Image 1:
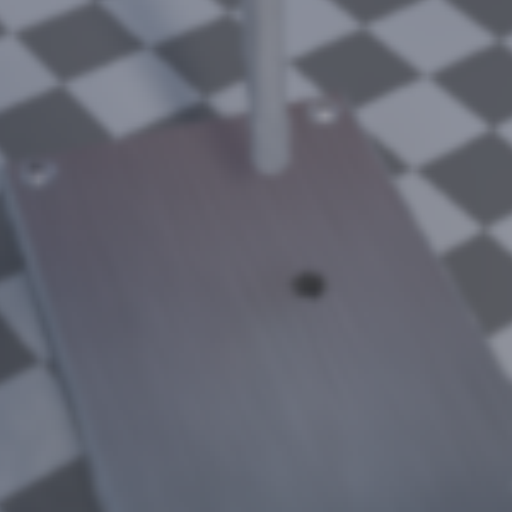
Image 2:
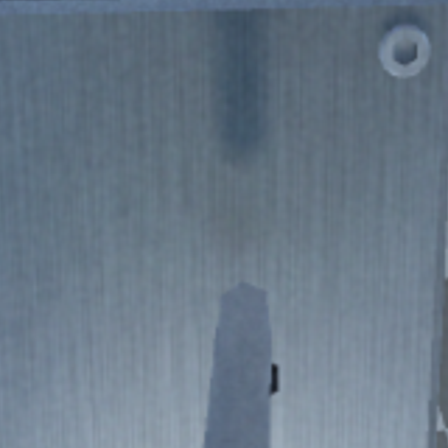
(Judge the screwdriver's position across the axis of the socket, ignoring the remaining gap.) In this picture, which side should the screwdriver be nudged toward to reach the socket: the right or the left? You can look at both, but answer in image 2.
It should be nudged toward the right.
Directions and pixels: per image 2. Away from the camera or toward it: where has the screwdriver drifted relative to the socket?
Toward it
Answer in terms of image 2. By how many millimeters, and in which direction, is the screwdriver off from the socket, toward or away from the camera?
12.4 mm toward the camera
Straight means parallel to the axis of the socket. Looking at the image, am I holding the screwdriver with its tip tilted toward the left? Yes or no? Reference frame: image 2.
No
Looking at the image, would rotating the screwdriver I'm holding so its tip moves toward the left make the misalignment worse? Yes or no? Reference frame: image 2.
No
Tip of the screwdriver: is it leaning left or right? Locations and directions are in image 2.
Right.
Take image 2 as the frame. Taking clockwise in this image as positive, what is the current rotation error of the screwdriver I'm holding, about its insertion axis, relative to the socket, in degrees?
-5.4°
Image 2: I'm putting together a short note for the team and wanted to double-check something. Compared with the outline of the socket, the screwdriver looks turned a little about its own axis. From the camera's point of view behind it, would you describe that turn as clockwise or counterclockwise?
Counterclockwise
